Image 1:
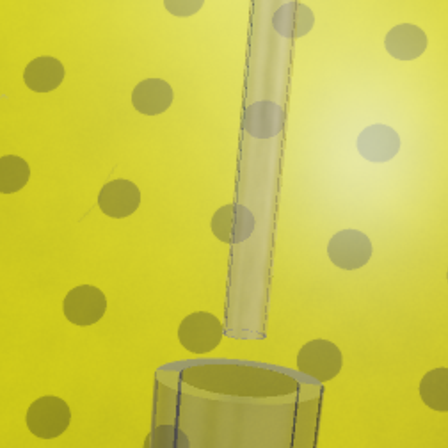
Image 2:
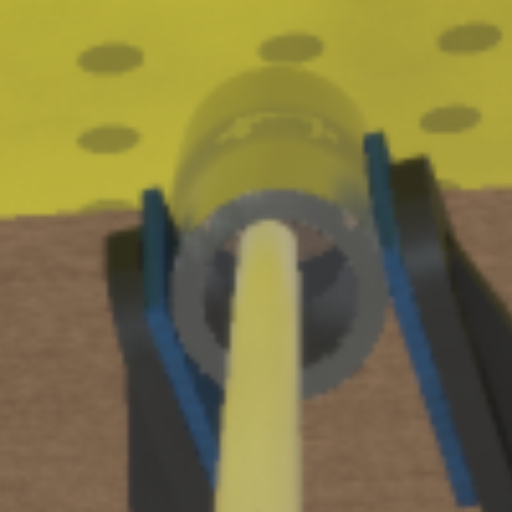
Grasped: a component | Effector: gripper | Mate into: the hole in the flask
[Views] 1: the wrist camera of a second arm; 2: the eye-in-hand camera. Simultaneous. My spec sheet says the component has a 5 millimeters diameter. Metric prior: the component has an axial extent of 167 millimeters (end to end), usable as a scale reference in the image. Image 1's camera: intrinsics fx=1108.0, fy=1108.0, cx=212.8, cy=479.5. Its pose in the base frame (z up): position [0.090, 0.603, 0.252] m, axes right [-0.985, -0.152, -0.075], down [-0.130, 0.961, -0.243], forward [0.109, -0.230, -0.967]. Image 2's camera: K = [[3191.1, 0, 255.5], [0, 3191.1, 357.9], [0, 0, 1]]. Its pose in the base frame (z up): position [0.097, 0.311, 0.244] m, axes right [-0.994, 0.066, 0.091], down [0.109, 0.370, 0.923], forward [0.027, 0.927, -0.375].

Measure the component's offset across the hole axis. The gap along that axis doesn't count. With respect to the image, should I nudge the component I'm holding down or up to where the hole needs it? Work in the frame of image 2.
down

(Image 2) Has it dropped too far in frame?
No

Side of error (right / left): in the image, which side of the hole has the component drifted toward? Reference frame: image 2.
Left

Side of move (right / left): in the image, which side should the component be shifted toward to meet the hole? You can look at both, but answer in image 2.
Right
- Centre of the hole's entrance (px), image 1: (239, 379)
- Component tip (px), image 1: (244, 334)
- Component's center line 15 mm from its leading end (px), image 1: (256, 198)
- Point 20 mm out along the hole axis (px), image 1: (257, 193)
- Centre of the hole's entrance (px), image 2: (279, 296)
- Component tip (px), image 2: (268, 249)
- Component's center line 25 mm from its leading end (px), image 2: (266, 304)
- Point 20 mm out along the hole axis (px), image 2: (280, 341)
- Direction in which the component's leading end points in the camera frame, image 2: [0.01, -0.20, 0.98]
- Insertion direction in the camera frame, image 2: [0.00, -0.20, 0.98]
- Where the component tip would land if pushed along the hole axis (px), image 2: (268, 241)
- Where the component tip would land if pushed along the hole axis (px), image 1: (241, 369)
